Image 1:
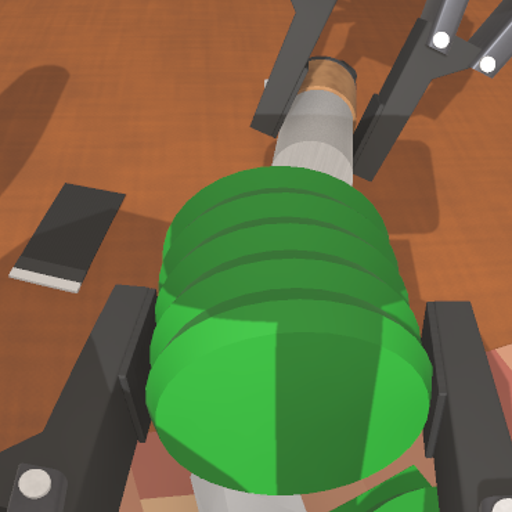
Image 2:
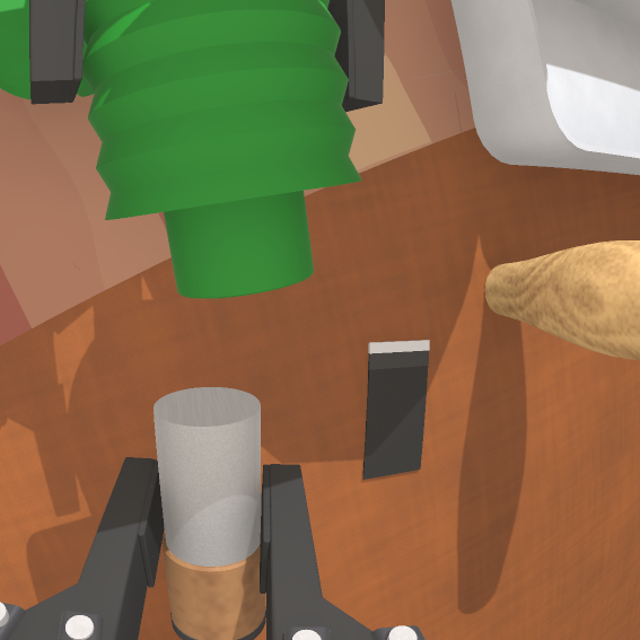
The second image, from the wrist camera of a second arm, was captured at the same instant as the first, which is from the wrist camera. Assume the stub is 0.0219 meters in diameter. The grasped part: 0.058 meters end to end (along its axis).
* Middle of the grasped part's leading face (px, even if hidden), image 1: [273, 219]
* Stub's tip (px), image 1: [311, 177]
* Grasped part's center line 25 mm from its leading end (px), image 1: [279, 293]
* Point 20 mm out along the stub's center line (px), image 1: [307, 221]
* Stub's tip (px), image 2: [206, 405]
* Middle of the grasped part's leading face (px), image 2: [245, 280]
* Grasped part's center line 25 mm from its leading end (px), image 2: [225, 149]
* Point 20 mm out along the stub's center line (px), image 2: [203, 308]
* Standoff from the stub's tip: 25 mm
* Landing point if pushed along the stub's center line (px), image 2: [247, 405]
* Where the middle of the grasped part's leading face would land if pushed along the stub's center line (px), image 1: [283, 164]
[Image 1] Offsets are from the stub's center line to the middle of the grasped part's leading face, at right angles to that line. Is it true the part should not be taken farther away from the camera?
No
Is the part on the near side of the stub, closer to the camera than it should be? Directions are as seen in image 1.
Yes
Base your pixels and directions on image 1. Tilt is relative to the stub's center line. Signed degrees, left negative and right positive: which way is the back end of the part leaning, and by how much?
+9°
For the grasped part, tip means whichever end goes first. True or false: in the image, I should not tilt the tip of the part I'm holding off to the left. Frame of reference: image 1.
True
